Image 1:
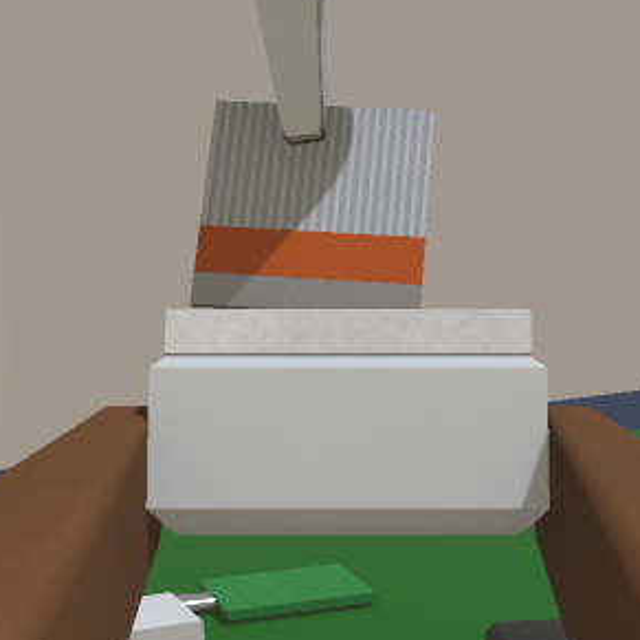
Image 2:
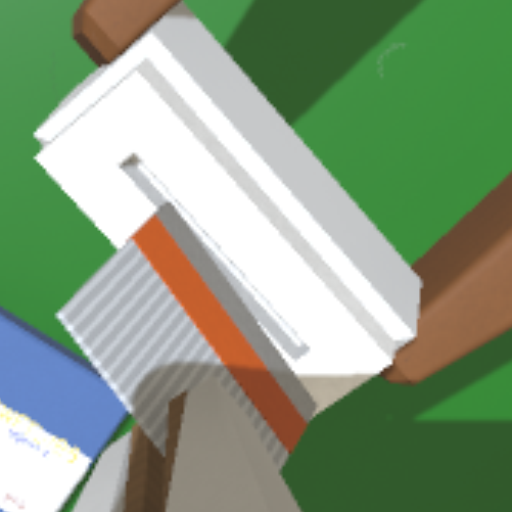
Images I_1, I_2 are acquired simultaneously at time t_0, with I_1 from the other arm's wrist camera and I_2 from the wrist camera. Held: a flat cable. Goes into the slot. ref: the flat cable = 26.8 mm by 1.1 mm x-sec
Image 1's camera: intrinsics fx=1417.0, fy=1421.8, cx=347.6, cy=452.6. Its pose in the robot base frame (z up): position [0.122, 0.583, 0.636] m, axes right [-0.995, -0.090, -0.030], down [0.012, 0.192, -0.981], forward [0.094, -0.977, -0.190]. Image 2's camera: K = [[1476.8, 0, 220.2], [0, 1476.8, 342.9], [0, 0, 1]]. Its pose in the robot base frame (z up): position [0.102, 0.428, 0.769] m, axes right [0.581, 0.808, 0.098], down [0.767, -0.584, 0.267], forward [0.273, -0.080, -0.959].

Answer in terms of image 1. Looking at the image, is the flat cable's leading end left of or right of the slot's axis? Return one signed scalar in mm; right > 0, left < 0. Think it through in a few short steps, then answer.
Leading end at (303, 312), slot at (348, 323)
Gap along the axis ≈ 1.4 mm
Pushed straight in, it lands at (303, 324)
Its miss has a component of 44.4 px left
Scale that way ≈ 8.63 px/mm
Offset = 44.4 / 8.63 = 5.1 mm
=> -5.1
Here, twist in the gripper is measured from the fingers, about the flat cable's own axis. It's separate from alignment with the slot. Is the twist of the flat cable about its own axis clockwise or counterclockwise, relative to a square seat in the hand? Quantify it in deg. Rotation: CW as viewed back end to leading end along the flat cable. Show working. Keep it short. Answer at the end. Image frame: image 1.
Across its leading end, its midline runs from (191, 305) to (417, 319)
Square in the fingers, that would run from (190, 304) to (418, 320)
So it's rolled about 1° clockwise
=> 1° clockwise
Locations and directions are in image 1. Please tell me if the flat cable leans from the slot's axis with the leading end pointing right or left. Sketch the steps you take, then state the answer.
Leading end at (303, 312)
20 mm back along its center line: (320, 156)
If it were straight, that would be at (304, 145)
The difference has a component of 15.7 px right
At about 8.41 px/mm, that's 15.7 / 8.41 = 1.9 mm
Its back end leans asin(1.9 / 20) = 5° that way, so its leading end points left
=> left
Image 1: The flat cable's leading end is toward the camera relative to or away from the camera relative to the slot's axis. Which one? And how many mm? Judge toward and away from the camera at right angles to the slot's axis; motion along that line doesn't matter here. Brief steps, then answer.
Image 1: leading end at (303, 312), slot at (348, 323)
Image 2: leading end at (241, 306), slot at (215, 261)
Let g be the gap along the axis, d the offset away from image 1's camera, and s the offset to the right in image 1
s ≈ -5.1 mm
In image 1 it looks 1.3 mm out along the axis: 0.98 g - 0.22 d = 1.3
In image 2 it looks 3.3 mm out along the axis: 0.42 g + 0.81 d - 0.4 s = 3.3
Solving: g = 1.5 mm, d = 0.8 mm
=> 0.8 mm away
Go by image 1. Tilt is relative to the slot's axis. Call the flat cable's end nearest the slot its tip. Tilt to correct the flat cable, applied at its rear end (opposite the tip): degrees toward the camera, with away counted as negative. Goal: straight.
8°
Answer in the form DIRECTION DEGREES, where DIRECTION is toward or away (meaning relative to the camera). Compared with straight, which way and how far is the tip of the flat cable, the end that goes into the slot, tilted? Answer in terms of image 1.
toward 8
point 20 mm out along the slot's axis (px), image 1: (348, 155)
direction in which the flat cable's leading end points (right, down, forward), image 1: [-0.09, 0.96, -0.27]
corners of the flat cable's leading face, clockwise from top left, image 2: (162, 205), (170, 200), (317, 405), (309, 409)
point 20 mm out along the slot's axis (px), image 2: (180, 346)
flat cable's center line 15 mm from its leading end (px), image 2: (192, 373)
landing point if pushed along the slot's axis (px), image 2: (243, 301)
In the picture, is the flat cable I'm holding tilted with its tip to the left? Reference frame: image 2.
No
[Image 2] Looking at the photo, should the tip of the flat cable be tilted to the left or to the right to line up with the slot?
To the left.
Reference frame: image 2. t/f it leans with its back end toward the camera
false
